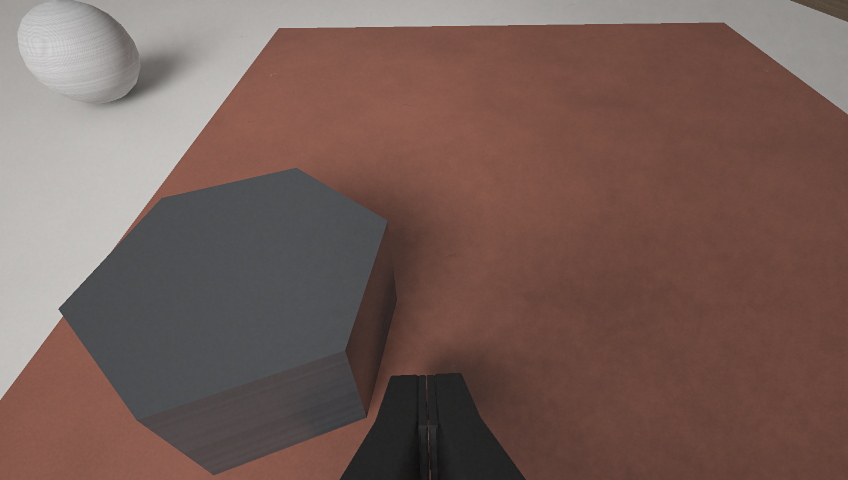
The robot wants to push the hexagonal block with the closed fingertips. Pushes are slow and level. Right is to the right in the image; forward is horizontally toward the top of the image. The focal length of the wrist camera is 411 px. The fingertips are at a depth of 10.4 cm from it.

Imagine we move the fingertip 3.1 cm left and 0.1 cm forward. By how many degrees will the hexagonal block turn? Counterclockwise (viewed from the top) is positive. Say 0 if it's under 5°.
-18

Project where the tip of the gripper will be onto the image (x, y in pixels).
(307, 405)

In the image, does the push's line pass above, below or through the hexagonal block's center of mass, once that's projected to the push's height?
Below it

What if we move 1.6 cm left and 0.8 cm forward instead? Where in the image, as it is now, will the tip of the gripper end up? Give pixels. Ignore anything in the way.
(367, 380)
